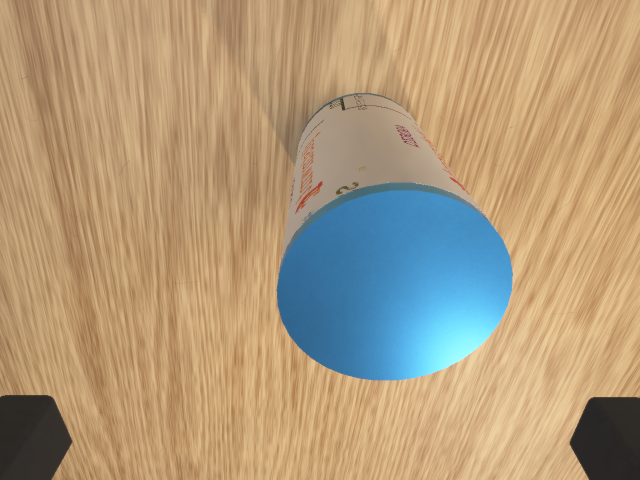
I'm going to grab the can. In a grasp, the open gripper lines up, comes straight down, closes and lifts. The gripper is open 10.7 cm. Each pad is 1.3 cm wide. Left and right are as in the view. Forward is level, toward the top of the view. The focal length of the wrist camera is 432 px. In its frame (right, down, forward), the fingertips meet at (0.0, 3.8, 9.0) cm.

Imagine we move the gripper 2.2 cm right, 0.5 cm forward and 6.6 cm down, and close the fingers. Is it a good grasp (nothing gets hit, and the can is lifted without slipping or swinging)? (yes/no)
yes

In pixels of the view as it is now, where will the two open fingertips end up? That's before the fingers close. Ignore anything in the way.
(226, 241) and (545, 242)

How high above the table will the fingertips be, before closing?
9.4 cm

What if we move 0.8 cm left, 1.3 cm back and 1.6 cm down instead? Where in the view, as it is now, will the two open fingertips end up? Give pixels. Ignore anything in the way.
(81, 399) and (498, 400)

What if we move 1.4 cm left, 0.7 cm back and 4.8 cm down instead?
(106, 301) and (447, 302)
